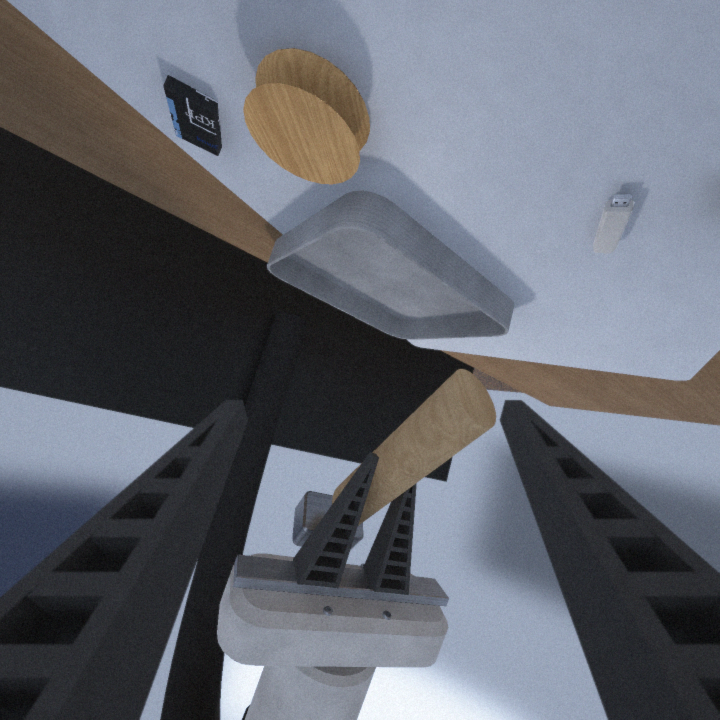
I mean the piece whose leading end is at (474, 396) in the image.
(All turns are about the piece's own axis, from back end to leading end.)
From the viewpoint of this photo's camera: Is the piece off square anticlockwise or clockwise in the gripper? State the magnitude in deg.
anticlockwise, 6°
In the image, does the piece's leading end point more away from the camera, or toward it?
toward
